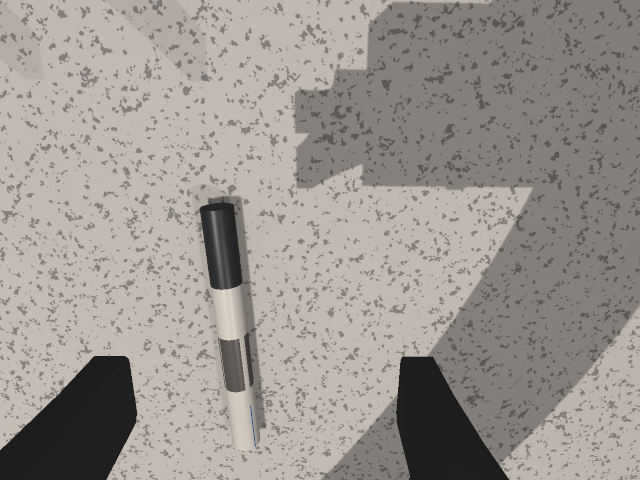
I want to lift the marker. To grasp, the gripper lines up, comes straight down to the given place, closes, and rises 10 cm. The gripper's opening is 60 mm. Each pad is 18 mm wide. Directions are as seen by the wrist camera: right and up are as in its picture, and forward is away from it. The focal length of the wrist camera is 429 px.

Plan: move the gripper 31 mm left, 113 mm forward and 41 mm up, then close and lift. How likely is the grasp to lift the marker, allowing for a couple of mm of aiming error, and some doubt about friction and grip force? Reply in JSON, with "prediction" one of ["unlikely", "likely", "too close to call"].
{"prediction": "likely"}

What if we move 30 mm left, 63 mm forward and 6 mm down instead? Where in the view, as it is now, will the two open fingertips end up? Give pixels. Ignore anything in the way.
(126, 345) and (287, 345)

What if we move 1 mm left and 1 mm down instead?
(130, 390) and (395, 390)

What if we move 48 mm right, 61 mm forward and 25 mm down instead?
(336, 398) and (498, 398)

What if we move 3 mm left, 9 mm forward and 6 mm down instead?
(138, 396) and (380, 396)

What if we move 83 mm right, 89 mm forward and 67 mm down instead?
(413, 470) and (550, 469)

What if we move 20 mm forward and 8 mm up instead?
(166, 333) and (385, 334)
